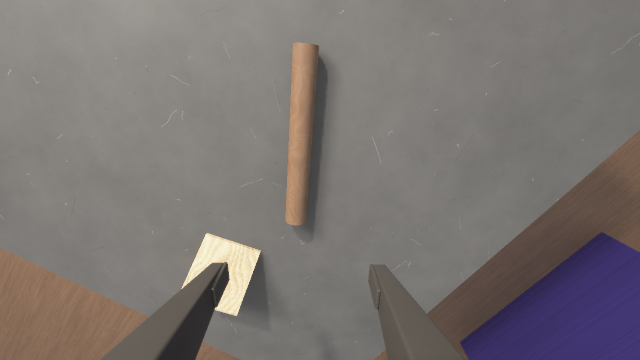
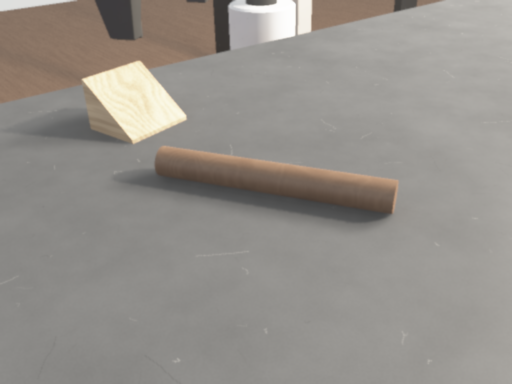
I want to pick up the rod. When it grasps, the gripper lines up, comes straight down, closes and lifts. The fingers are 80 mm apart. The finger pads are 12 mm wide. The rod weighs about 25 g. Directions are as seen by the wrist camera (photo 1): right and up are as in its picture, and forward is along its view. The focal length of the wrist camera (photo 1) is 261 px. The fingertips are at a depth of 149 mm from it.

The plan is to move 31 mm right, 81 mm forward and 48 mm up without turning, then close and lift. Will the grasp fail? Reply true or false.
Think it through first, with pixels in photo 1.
Open fingertips: (296, 183) and (387, 185)
Their height above the table: 8 mm
Way in: a finger hits the rod at (295, 194).
Answer: true
